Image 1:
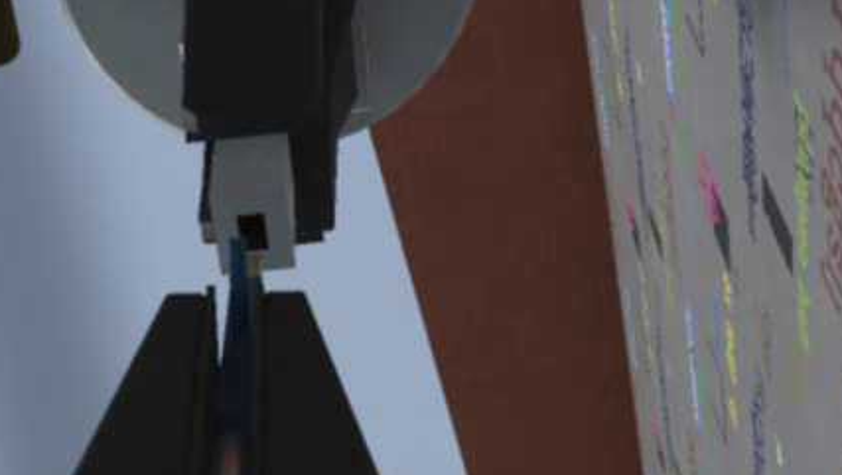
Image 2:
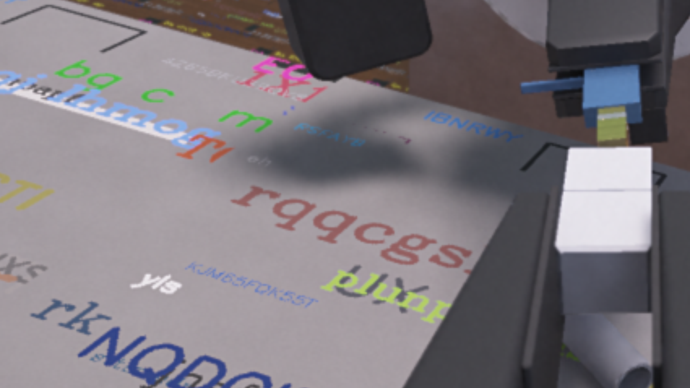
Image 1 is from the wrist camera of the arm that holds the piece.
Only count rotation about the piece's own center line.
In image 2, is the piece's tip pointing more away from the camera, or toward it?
Toward
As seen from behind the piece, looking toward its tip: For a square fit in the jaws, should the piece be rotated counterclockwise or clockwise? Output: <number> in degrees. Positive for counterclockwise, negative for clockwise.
0
